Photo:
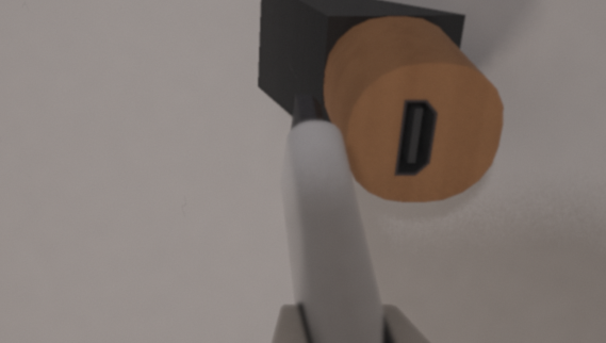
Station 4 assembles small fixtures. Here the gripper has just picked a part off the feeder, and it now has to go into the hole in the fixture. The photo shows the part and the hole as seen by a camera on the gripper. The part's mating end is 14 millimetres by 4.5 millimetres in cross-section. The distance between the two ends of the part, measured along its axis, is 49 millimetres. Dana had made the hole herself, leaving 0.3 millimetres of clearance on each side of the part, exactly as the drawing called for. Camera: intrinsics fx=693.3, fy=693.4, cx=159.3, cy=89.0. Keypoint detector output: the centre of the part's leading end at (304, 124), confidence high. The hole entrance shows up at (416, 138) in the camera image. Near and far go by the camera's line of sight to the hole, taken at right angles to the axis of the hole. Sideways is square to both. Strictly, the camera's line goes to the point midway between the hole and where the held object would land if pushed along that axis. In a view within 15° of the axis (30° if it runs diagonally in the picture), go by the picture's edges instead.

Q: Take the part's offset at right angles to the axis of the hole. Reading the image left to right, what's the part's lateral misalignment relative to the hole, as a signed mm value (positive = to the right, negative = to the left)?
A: -17 mm

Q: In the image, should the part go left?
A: No

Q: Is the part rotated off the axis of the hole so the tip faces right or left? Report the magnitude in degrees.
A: Right, 6.0°

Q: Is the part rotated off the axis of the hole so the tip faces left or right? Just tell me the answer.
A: Right

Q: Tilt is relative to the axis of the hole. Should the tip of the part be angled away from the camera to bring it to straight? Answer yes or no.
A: yes

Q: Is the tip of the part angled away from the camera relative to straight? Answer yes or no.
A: no

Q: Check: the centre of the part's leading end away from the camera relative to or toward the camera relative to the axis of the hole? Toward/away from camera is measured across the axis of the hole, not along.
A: Toward

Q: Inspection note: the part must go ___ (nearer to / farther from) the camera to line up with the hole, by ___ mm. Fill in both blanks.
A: Farther from, 13 mm

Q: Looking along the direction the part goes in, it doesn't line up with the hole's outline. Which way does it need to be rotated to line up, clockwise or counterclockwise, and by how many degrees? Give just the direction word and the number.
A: counterclockwise 1.9

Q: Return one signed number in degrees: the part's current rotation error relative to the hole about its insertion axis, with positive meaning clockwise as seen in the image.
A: 1.9

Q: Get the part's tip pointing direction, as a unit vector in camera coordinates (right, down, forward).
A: [0.06, -0.60, 0.80]

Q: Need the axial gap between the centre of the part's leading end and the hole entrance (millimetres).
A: 3 mm

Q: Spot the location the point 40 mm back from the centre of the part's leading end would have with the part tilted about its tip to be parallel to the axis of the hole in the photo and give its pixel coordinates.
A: (349, 273)

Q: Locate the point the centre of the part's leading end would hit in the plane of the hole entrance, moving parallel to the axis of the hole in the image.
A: (301, 117)

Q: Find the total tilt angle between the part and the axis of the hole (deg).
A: 12.1°
